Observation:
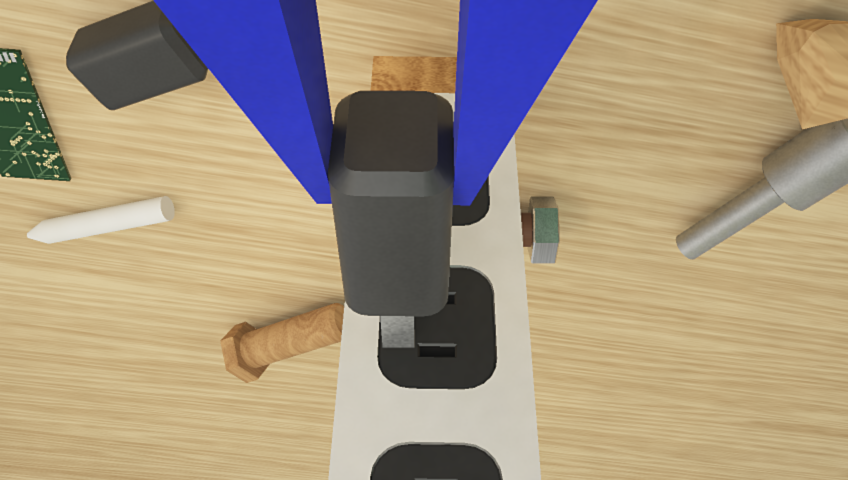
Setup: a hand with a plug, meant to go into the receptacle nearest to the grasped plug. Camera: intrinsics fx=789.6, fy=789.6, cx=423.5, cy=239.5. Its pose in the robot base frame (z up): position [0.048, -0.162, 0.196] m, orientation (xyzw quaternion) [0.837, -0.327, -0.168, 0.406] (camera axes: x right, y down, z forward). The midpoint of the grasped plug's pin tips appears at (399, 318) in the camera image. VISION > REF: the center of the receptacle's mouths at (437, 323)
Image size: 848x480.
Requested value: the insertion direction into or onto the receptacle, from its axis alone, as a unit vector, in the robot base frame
[-0.69, -0.73, 0.00]

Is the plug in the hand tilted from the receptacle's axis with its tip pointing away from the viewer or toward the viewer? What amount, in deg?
0.0°

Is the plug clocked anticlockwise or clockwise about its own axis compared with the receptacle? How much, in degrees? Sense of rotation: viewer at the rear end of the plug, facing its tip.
anticlockwise, 0.3°

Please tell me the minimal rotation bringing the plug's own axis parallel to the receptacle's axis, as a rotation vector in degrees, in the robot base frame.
[0, 0, 0]

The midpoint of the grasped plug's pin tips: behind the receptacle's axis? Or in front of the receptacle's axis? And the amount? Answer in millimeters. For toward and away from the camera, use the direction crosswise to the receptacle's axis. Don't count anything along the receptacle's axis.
0 mm

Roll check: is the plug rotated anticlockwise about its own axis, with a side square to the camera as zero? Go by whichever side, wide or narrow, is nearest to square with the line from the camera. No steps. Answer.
no
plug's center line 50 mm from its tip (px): (392, 145)
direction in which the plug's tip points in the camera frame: [0.00, 0.61, 0.79]
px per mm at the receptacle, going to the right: 4.8
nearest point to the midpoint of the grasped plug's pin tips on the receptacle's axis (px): (437, 318)
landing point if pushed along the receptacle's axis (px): (399, 322)
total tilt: 0.0°
